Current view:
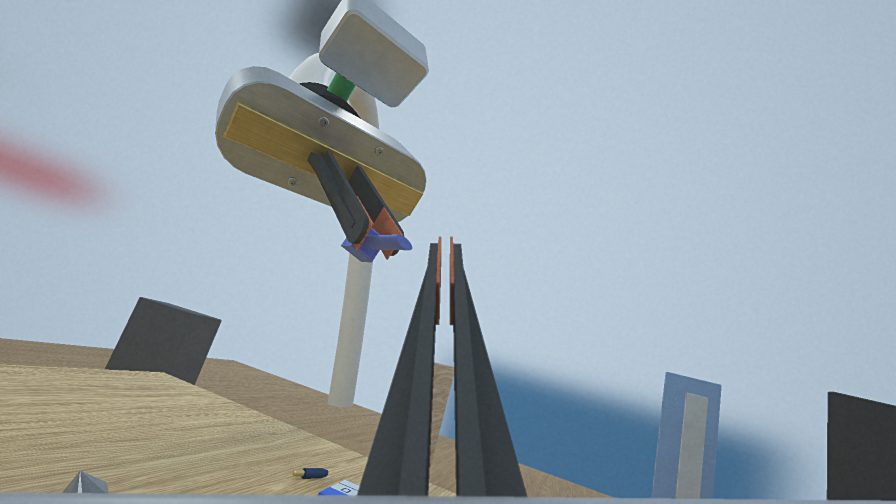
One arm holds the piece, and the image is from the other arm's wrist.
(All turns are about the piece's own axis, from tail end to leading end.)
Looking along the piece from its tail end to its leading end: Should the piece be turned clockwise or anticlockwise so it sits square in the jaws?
clockwise
